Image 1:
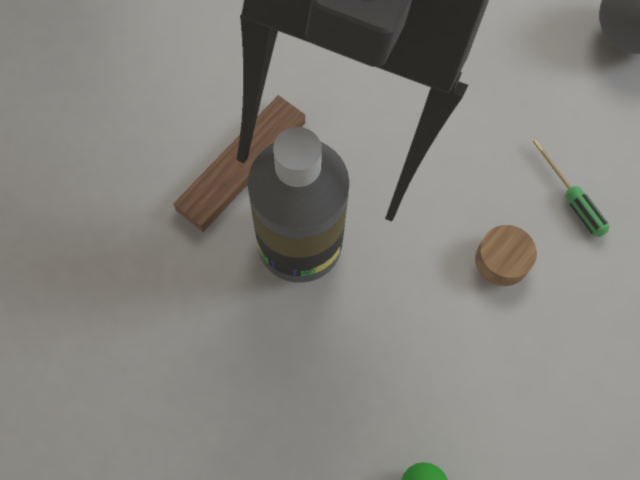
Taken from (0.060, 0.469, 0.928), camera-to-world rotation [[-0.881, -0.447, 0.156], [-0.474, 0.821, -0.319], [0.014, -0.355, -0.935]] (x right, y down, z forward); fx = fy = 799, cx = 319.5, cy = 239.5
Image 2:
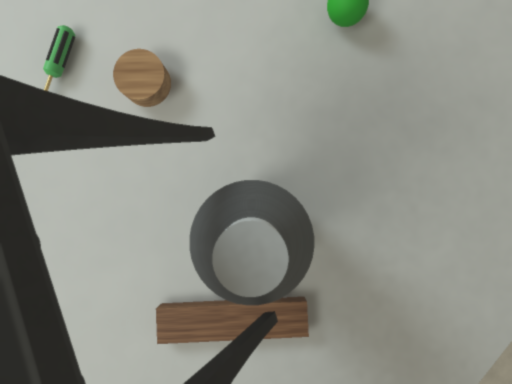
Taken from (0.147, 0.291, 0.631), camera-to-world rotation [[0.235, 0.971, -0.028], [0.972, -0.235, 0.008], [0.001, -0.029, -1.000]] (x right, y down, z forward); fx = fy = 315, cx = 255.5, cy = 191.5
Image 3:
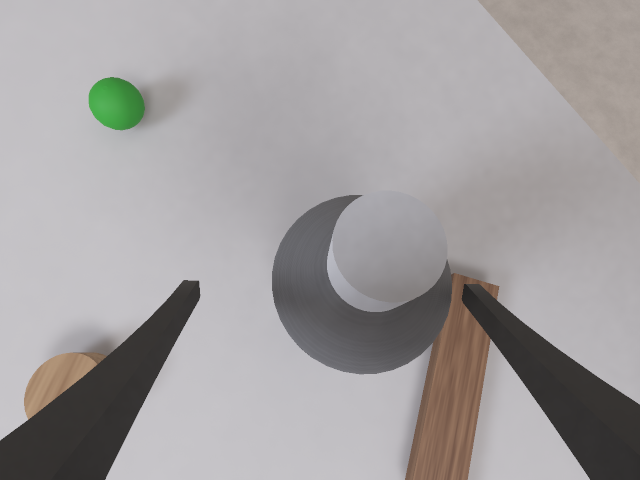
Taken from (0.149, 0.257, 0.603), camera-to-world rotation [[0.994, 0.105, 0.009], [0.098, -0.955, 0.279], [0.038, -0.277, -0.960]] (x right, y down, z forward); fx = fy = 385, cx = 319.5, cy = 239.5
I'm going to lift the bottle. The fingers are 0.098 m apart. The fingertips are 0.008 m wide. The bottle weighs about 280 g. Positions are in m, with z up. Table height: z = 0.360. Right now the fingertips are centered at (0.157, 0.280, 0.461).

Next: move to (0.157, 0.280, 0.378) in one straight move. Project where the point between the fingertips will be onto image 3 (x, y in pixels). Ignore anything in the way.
(322, 311)

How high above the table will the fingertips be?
0.018 m

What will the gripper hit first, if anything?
Nothing

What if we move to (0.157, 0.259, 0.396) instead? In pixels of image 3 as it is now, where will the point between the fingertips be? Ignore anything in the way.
(320, 348)

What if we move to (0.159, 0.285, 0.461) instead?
(338, 277)

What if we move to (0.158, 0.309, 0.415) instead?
(333, 247)

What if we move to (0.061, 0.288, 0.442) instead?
(104, 252)

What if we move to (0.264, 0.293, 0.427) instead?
(557, 296)

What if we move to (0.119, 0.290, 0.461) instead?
(234, 252)

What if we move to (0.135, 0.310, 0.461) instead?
(284, 208)

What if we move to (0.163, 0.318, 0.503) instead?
(374, 141)
